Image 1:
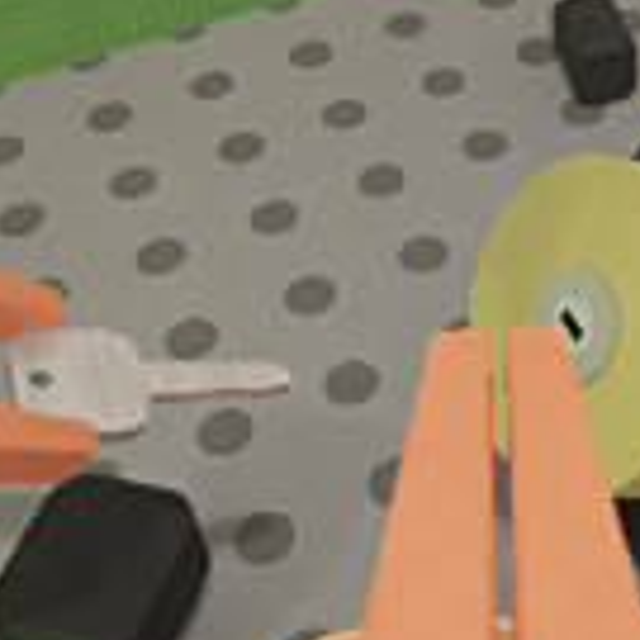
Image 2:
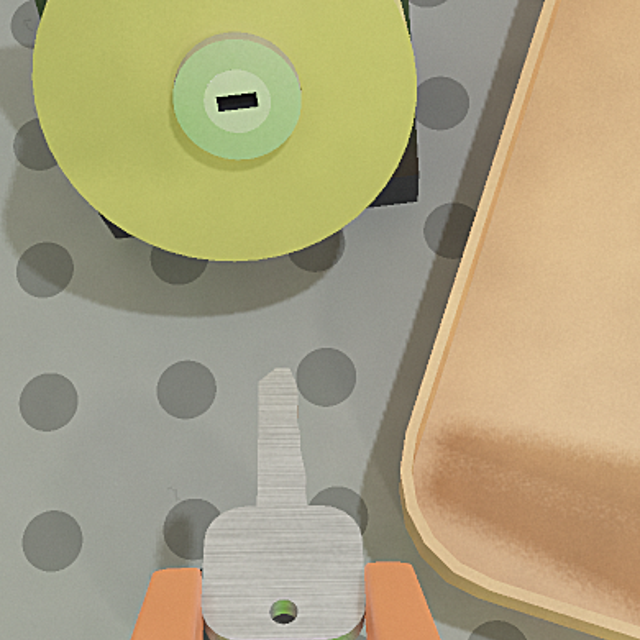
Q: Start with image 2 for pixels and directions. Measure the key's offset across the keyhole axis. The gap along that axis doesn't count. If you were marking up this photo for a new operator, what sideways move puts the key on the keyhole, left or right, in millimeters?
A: Left, 8.2 mm

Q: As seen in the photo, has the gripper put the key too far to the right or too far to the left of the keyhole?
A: It has put it too far to the right.

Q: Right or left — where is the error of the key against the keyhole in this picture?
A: Right

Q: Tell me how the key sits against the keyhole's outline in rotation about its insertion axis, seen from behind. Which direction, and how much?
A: Clockwise, 7 degrees

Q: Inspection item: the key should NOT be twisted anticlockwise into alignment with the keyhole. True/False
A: False

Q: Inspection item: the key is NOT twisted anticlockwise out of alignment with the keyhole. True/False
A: True

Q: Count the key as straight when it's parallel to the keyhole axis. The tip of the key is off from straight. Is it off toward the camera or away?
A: toward

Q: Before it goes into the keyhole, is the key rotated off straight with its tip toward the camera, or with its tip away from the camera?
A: It's rotated with its tip toward the camera.

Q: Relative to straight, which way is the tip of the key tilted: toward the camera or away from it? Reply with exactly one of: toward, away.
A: toward

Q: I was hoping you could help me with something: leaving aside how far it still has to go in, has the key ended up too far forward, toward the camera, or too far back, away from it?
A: back
